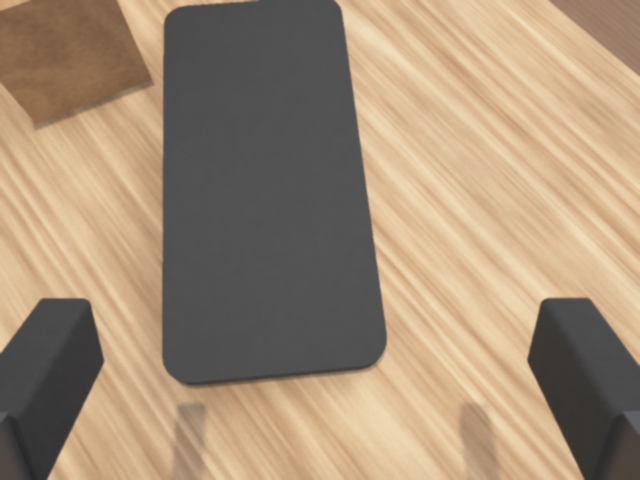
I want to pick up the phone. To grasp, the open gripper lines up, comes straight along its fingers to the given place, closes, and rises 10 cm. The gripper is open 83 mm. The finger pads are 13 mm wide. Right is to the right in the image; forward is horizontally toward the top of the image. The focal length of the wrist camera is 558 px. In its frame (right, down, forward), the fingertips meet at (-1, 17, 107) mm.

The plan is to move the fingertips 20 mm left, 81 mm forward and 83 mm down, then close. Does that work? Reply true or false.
true

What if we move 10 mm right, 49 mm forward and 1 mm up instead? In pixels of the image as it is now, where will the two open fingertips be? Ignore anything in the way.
(172, 110) and (548, 110)

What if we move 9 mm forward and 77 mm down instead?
(188, 350) and (443, 350)

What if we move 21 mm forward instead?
(113, 230) and (518, 230)

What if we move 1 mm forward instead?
(99, 328) and (532, 327)

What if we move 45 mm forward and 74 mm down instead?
(195, 244) and (437, 244)
